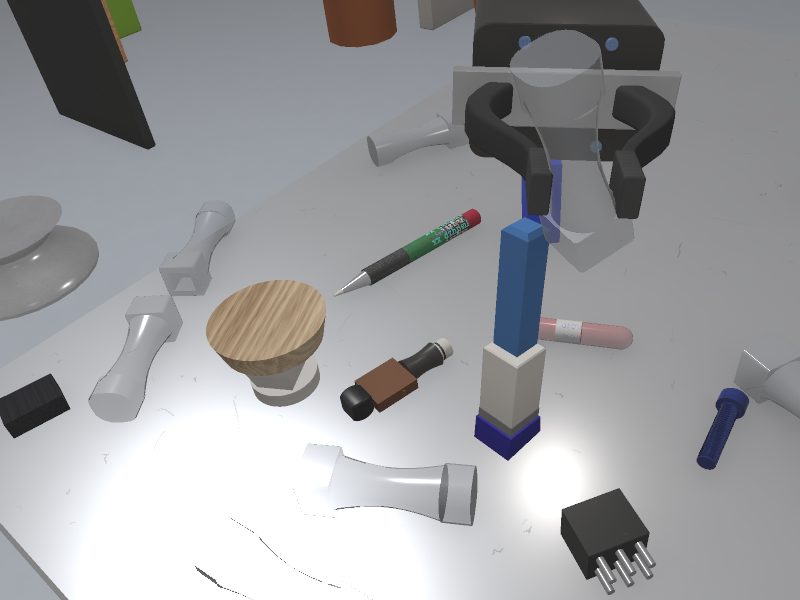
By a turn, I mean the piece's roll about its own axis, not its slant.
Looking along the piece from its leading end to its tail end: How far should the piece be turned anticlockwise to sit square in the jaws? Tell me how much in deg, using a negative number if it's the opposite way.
33

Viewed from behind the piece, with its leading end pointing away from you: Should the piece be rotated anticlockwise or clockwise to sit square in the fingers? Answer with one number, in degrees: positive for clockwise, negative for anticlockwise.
33

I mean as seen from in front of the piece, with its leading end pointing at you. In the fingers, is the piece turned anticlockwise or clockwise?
clockwise

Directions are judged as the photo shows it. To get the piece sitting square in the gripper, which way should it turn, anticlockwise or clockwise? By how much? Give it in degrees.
clockwise, 33°
